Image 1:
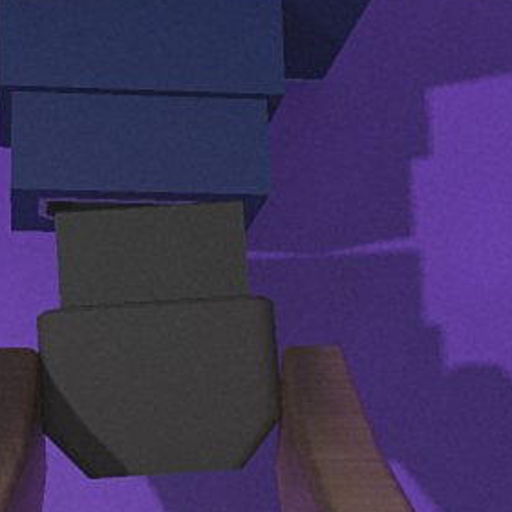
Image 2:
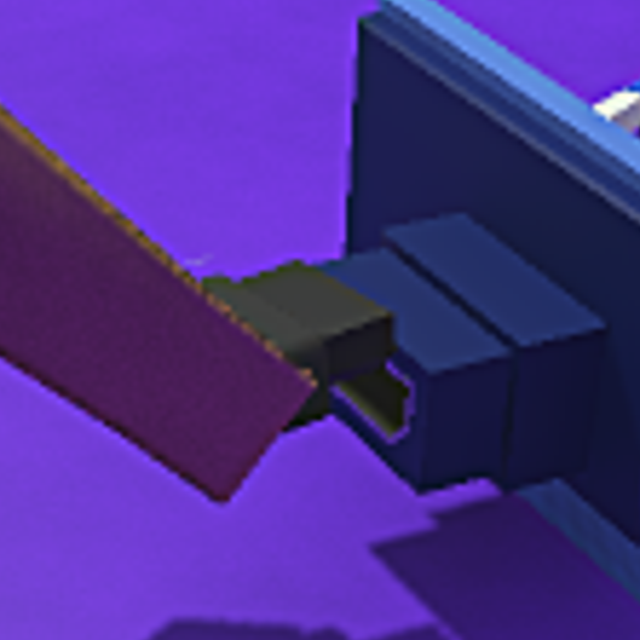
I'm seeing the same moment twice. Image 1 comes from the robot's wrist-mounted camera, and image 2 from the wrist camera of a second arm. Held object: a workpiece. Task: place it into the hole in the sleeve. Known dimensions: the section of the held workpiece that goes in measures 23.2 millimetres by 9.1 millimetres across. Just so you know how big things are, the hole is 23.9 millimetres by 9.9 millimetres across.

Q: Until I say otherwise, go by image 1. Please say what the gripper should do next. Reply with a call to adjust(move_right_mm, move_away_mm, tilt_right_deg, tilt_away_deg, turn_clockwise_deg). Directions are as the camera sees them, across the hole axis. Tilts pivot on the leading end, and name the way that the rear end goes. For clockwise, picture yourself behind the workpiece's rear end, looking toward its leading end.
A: adjust(-1.8, 10.9, -3, -6, 6)
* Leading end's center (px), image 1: (148, 213)
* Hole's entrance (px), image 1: (134, 213)
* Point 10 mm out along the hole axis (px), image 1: (135, 285)
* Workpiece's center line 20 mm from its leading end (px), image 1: (159, 370)
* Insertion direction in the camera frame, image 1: [-0.01, -0.97, 0.23]
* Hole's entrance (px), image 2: (362, 378)
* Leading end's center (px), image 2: (349, 315)
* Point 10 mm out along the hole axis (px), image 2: (300, 393)
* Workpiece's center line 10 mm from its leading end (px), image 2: (287, 337)
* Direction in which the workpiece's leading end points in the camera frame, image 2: [0.82, -0.39, 0.41]
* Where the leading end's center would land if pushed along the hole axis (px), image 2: (369, 310)
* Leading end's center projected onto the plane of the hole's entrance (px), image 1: (148, 188)
